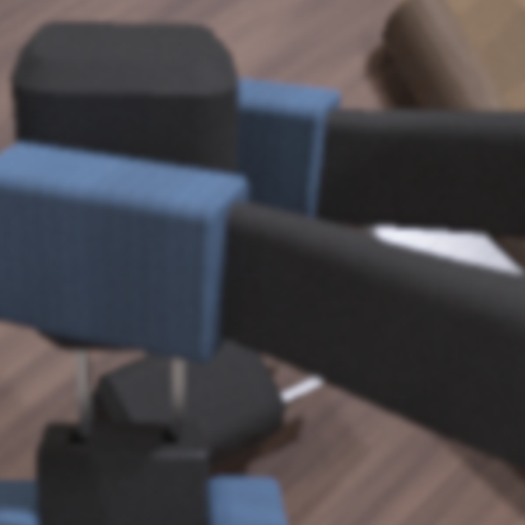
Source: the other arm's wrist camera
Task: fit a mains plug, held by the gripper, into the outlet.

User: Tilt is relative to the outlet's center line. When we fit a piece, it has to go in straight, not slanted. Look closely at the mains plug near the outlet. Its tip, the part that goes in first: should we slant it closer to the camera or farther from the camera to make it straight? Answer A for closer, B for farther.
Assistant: A
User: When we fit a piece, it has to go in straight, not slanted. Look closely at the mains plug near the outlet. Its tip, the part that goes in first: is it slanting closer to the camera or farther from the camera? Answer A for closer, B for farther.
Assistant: B
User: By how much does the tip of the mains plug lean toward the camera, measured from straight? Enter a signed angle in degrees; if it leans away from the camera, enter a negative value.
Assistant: -17°
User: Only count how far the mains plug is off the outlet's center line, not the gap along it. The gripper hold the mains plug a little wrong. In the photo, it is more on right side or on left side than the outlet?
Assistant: Right side
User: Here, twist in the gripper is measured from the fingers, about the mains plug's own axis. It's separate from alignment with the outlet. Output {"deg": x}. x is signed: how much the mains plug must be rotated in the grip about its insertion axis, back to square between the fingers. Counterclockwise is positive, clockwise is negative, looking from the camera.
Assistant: {"deg": -24}
